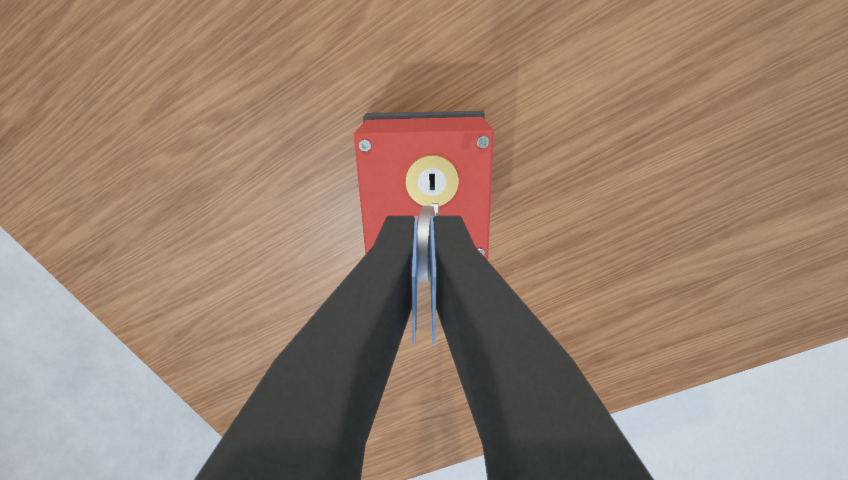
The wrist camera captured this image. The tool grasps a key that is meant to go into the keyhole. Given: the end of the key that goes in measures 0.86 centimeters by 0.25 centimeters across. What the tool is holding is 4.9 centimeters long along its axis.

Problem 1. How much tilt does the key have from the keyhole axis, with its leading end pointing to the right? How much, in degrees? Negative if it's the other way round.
7
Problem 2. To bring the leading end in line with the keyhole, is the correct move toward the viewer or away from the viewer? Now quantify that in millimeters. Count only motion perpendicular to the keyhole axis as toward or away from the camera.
0.4 mm toward
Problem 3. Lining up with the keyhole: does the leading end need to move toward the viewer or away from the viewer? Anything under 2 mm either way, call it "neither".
neither
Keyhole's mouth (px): [432, 182]
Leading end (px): [436, 208]
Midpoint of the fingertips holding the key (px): [424, 243]
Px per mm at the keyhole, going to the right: 2.0
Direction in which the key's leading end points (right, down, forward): [0.12, -0.42, 0.90]
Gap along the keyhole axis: 37.5 mm
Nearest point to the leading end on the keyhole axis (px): [433, 207]
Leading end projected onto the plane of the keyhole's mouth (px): [434, 182]
